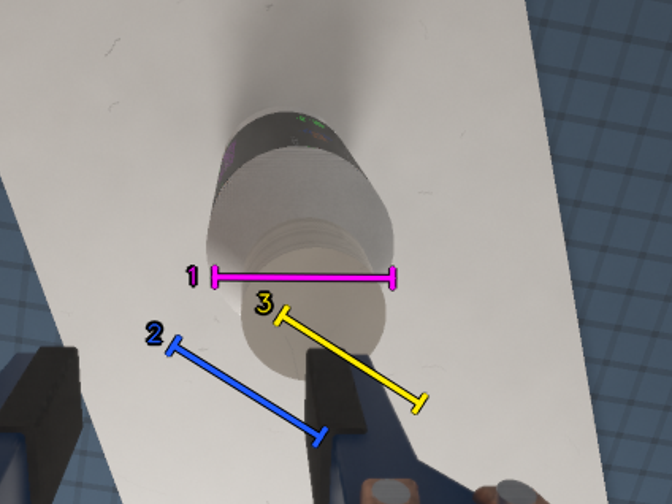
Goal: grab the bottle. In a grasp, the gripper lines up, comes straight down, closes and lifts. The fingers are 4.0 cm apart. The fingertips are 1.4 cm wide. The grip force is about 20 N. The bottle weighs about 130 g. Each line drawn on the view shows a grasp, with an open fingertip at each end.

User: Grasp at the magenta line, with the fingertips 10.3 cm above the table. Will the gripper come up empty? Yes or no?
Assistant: No
